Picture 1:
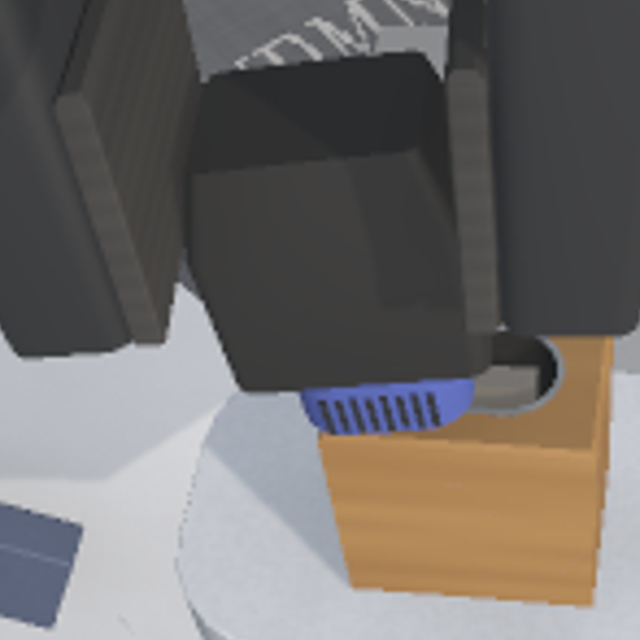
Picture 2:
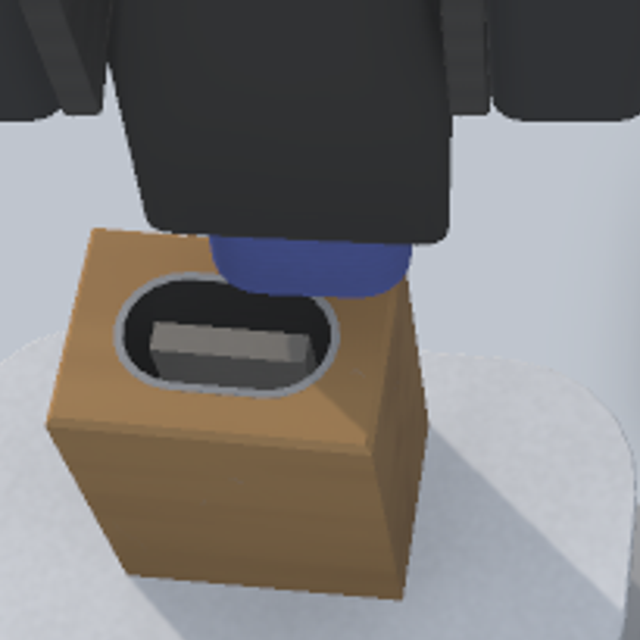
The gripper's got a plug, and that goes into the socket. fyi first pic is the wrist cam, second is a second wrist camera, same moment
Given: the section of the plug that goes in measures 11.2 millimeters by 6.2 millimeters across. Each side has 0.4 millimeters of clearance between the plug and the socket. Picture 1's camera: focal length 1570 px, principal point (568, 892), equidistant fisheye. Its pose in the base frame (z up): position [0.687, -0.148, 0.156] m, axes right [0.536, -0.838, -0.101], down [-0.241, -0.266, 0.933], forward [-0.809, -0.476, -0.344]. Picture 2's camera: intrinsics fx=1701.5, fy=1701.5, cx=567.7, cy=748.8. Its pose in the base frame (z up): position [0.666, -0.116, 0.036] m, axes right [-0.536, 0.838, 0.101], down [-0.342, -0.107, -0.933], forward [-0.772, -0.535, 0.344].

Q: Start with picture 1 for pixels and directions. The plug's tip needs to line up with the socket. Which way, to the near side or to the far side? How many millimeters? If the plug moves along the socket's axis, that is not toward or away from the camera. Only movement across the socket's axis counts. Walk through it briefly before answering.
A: Picture 1: tip at (389, 396), socket at (469, 367)
Picture 2: tip at (312, 252), socket at (226, 334)
Let g be the gap along the axis, d the offset away from picture 1's camera, and s the offset to the right in picture 1
s ≈ -5.4 mm
In picture 1 it looks -1.4 mm out along the axis: 0.64 g + 0.77 d + 0.03 s = -1.4
In picture 2 it looks 2.9 mm out along the axis: 0.58 g - 0.8 d + 0.16 s = 2.9
Solving: g = 2.0 mm, d = -3.3 mm
Answer: 3.3 mm to the far side
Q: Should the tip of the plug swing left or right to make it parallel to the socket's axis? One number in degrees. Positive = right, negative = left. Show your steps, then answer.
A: Tip at (389, 396)
20 mm back along its center line: (327, 181)
If it were straight, that would be at (355, 176)
The difference has a component of 28.3 px left
At about 18.34 px/mm, that's 28.3 / 18.34 = 1.5 mm
Its tail end leans asin(1.5 / 20) = 4° that way, so its tip points right
Answer: -4
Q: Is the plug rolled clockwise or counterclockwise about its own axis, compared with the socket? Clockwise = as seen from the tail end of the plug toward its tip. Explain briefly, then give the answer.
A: Across its tip, its midline runs from (306, 403) to (474, 391)
Matched to the socket, that would run from (307, 396) to (473, 398)
So it's rolled about 6° counterclockwise
Answer: Counterclockwise
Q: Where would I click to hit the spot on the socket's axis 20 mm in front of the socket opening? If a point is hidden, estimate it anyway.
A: (451, 151)
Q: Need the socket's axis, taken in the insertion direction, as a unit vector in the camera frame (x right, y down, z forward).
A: [0.00, 0.35, 0.94]
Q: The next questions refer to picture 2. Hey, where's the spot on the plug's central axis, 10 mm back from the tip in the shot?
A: (299, 129)
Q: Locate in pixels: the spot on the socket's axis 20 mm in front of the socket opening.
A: (144, 83)
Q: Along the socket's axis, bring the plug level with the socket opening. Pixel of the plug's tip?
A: (317, 274)
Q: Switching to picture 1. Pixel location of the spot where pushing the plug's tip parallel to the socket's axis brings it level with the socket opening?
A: (392, 415)
